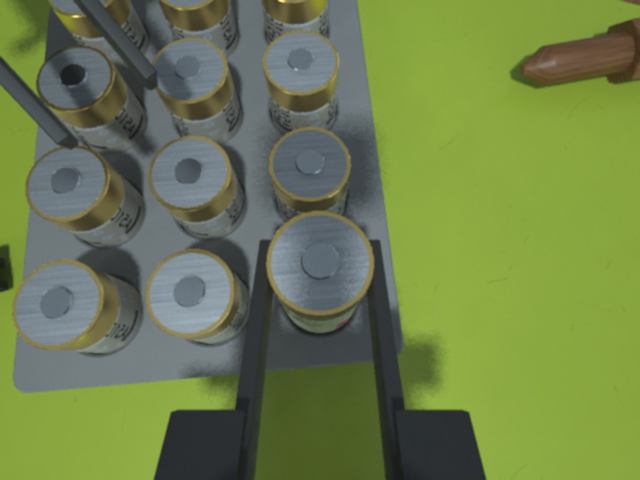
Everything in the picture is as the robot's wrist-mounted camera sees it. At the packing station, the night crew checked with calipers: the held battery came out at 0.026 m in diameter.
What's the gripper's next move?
It's lined up and straight, so push it straight in.
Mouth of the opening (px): (319, 295)
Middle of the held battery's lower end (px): (320, 294)
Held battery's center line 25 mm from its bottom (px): (319, 281)
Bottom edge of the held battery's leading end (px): (320, 332)
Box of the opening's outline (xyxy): [281, 258, 358, 334]
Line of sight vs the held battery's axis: 9 degrees

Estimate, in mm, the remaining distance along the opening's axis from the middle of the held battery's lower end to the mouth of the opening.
Can't tell exactly when looking along the axis: probably 0 to 6 mm. A look from the side would help.
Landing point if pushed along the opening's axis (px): (319, 295)
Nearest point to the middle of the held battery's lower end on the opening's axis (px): (319, 294)
